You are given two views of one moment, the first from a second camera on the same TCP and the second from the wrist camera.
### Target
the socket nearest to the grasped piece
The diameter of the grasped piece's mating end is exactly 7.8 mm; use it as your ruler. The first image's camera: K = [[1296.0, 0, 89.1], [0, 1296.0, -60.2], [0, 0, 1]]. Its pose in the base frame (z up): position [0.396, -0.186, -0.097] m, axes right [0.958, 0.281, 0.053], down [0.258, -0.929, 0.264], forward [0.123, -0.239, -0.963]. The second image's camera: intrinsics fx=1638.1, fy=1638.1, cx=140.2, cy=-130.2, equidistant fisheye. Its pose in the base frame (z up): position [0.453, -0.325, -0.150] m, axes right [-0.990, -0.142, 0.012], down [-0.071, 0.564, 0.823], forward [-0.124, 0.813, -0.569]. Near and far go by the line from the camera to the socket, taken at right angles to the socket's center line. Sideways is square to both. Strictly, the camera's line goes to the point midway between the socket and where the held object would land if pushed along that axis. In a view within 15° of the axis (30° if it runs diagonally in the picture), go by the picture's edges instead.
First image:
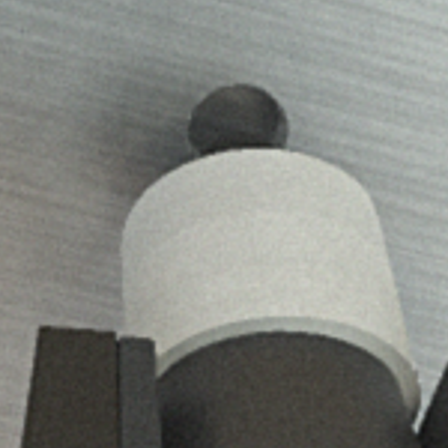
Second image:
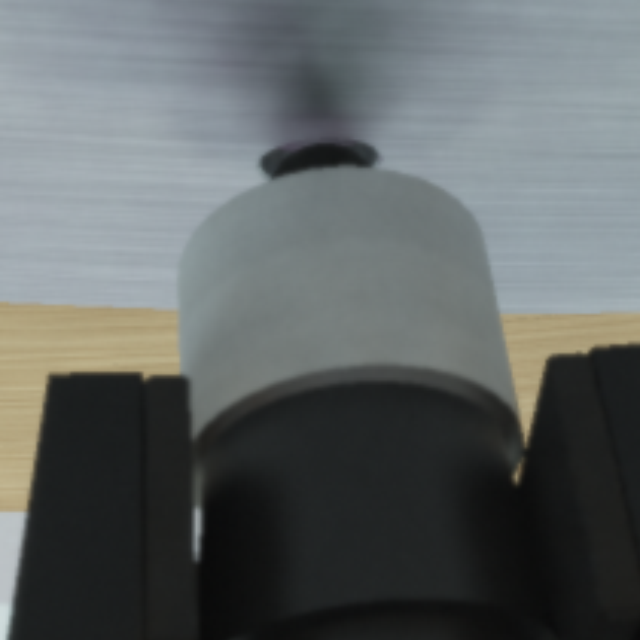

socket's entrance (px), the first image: (236, 132)
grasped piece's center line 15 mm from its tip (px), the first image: (258, 305)
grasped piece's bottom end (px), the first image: (238, 160)
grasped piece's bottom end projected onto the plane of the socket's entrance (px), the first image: (235, 151)
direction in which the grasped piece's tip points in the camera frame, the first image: [-0.01, -0.58, 0.82]
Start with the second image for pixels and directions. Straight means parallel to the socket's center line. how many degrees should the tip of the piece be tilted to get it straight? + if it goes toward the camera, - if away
+20°
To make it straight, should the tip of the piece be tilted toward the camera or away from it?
The tip should be tilted 20° toward the camera.
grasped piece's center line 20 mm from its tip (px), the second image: (348, 412)
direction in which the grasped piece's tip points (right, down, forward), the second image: [-0.01, -0.58, 0.82]
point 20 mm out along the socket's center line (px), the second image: (336, 441)
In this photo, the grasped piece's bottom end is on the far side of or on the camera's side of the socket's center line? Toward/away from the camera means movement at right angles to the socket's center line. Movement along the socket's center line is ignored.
camera's side
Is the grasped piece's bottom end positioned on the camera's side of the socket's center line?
yes
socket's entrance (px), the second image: (319, 164)
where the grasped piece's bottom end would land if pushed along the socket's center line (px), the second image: (319, 153)
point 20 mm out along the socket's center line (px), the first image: (283, 248)
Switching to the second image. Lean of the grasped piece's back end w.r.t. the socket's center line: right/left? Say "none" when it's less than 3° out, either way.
none
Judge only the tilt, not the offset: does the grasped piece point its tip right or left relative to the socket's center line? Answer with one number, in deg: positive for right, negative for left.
-2
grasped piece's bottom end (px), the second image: (321, 176)
